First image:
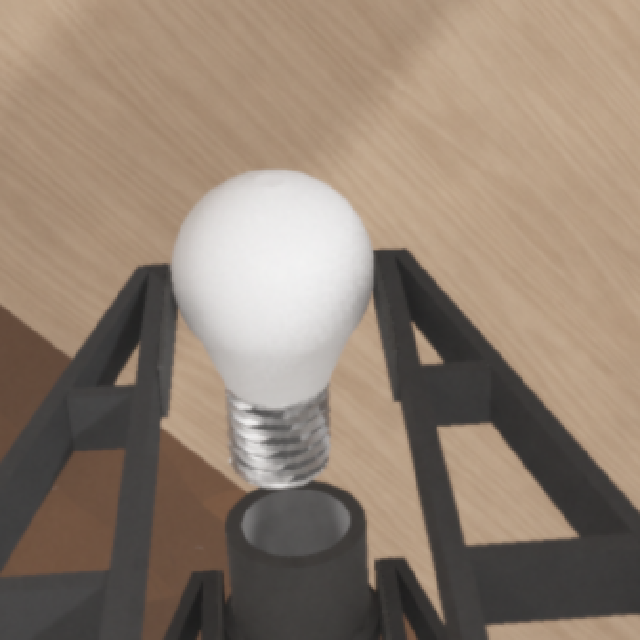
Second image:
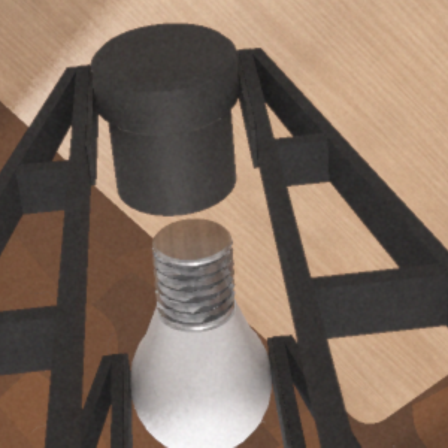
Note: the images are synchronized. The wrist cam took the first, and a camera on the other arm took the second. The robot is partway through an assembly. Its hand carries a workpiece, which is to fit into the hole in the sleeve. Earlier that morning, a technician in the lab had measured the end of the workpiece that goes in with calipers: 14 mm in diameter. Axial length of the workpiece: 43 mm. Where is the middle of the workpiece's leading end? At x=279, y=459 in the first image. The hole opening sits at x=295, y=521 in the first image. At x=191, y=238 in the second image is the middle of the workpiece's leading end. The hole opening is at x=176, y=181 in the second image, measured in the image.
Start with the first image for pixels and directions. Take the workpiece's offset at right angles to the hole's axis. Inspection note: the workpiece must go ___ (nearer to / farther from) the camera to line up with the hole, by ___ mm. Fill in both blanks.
Farther from, 1 mm
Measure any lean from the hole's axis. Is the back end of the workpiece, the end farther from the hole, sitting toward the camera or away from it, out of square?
Toward the camera
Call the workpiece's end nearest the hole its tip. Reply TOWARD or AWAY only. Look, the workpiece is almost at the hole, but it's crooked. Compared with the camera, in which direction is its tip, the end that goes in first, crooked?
AWAY
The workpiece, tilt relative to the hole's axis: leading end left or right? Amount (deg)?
2 degrees left
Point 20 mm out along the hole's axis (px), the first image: x=287, y=401
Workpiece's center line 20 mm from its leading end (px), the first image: x=275, y=335
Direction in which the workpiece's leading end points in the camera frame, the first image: [0.02, 0.89, 0.46]
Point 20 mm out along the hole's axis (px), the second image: x=186, y=278
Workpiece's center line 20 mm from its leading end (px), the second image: x=198, y=334
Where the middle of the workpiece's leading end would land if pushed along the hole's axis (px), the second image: x=186, y=182
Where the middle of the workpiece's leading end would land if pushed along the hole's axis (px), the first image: x=284, y=525
